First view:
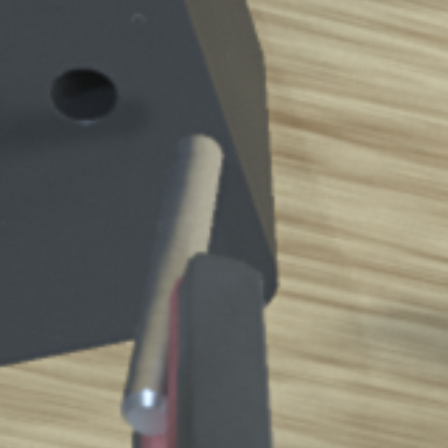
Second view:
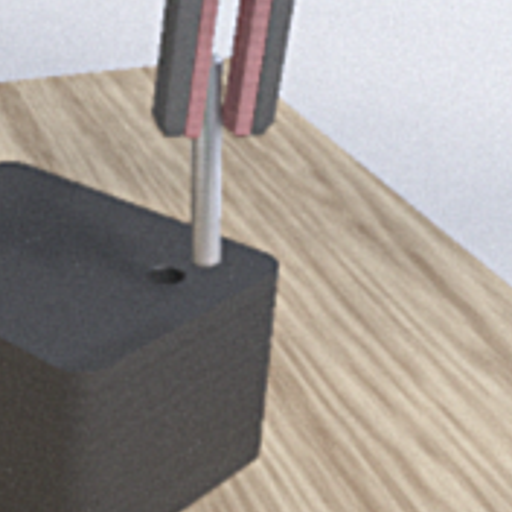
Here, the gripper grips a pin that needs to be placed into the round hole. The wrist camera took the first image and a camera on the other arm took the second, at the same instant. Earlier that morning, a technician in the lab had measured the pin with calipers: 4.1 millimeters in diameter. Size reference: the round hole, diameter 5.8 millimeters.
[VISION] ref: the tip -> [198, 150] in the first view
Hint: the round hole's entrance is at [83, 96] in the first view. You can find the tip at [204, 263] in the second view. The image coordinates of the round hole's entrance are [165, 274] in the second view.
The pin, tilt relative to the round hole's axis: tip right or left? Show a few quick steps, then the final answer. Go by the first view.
Tip at [198, 150]
20 mm back along its center line: [167, 320]
If it were straight, that would be at [198, 327]
The difference has a component of 31.6 px left
At about 13.84 px/mm, that's 31.6 / 13.84 = 2.3 mm
Its tail end leans asin(2.3 / 20) = 7° that way, so its tip points right
Answer: Right

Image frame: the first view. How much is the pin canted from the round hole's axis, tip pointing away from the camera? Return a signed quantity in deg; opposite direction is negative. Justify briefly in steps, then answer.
If it were straight, the pin would be seen about 39° from end-on
It's seen about 38° from end-on
Its tail end leans 39 - 38 = 1° closer to the camera, so its tip points farther from the camera
Answer: 1

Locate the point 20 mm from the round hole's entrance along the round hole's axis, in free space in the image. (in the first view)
[64, 256]

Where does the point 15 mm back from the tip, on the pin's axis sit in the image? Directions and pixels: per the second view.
[206, 161]

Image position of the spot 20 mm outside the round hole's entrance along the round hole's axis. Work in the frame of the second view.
[171, 151]

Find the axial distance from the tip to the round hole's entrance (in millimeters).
6.6

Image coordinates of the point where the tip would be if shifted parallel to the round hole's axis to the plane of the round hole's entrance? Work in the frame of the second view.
[202, 304]

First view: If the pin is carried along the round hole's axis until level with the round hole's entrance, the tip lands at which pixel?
[198, 102]
